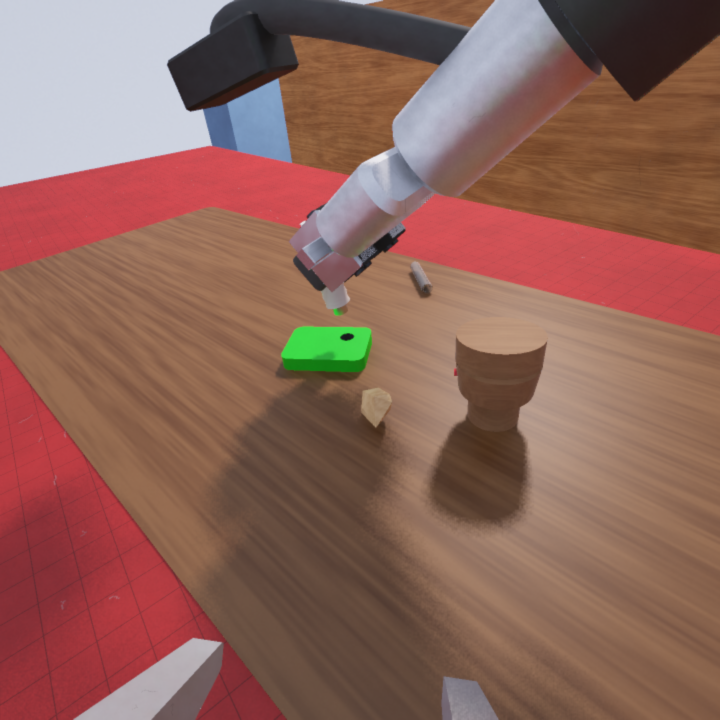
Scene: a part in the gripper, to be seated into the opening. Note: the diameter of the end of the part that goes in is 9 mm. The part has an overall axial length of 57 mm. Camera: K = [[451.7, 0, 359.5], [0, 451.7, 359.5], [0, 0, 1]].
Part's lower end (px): (341,312)
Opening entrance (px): (347,336)
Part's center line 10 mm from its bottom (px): (336,297)
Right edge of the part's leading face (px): (348,309)
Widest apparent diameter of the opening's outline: 14 px
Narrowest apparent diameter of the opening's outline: 8 px
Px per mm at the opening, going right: 1.6
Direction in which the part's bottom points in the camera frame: [0.30, 0.81, 0.50]
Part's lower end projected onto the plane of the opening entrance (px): (344,338)
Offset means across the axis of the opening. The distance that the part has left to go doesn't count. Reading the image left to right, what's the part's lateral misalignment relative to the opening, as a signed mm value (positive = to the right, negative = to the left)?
-1.6 mm
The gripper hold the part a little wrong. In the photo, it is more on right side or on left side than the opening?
Left side
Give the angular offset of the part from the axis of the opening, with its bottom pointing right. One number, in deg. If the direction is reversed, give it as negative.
+12
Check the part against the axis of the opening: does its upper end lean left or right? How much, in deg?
Left, 12 degrees
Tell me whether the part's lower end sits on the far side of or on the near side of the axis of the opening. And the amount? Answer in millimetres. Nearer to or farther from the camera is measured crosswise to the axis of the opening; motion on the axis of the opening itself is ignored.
Near side, 2.0 mm
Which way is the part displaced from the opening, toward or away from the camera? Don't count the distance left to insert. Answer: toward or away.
toward
